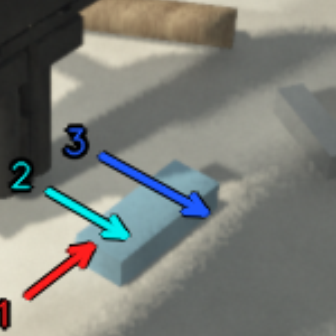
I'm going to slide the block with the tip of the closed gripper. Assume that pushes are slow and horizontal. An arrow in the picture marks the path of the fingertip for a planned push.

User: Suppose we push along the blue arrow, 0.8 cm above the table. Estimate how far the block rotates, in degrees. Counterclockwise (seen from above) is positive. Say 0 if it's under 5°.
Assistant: -55

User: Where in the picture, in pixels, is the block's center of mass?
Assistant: (148, 221)

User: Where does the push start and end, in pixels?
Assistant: From (102, 156) to (204, 212)
